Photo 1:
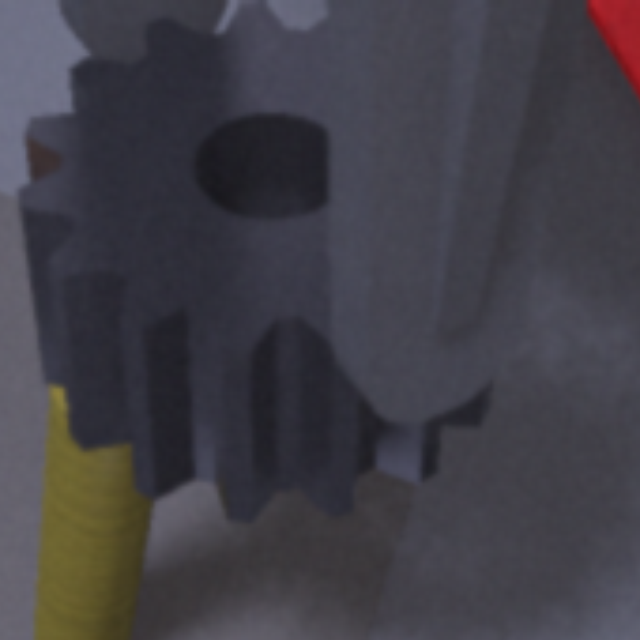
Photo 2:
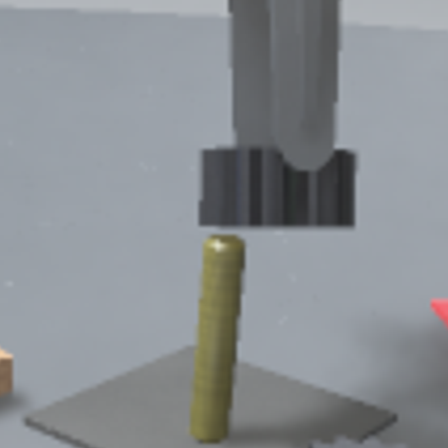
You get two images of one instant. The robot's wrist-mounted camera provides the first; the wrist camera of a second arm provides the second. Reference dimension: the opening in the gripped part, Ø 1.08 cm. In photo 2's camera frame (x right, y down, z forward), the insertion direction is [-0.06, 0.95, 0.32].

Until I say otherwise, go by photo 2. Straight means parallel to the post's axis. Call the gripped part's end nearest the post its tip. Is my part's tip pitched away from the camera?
No.
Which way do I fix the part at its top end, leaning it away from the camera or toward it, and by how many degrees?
Toward the camera, 14°
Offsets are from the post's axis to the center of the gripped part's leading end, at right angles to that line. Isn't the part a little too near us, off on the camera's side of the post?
Yes
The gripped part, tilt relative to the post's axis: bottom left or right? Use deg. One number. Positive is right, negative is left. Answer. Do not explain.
4
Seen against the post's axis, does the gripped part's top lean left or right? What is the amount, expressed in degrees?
left, 4°
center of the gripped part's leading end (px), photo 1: (271, 344)
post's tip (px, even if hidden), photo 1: (113, 370)
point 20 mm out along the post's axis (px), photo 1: (132, 211)
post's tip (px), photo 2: (225, 238)
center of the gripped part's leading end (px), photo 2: (277, 226)
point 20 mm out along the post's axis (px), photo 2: (232, 151)
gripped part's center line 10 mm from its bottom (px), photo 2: (278, 181)
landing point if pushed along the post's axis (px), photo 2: (275, 246)
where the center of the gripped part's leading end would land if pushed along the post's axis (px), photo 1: (263, 377)
